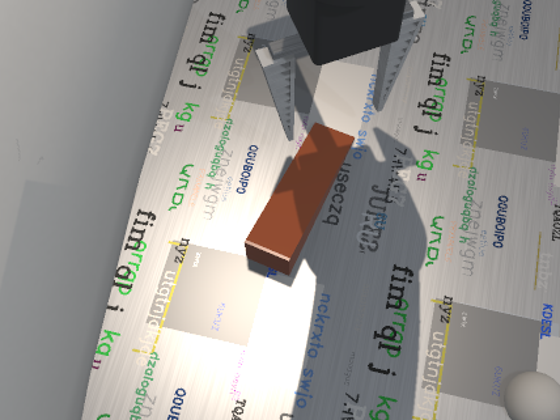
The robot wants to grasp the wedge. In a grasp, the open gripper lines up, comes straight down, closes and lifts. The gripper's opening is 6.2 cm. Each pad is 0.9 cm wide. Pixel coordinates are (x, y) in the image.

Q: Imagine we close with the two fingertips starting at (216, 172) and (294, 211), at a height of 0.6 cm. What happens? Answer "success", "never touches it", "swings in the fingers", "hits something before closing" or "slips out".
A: hits something before closing
